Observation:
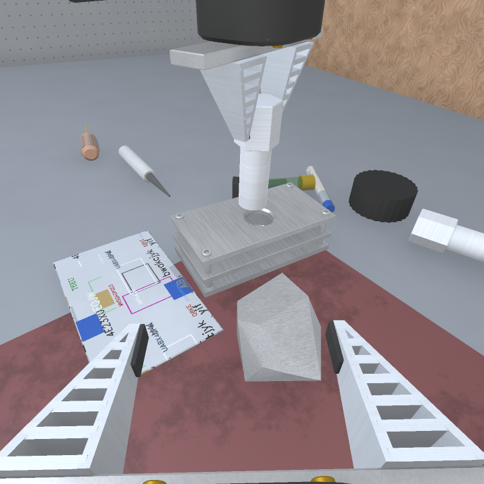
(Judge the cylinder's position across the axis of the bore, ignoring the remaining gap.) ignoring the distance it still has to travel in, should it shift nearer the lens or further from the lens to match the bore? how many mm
nearer the lens, 3 mm
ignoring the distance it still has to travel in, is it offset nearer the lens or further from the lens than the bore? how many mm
further from the lens, 3 mm
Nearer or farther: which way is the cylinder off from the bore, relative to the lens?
Farther
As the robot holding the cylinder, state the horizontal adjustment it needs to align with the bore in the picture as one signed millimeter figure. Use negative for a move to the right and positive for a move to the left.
-6 mm
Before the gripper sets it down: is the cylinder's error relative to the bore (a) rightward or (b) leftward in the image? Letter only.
b
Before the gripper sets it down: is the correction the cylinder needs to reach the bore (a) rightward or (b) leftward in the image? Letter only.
a
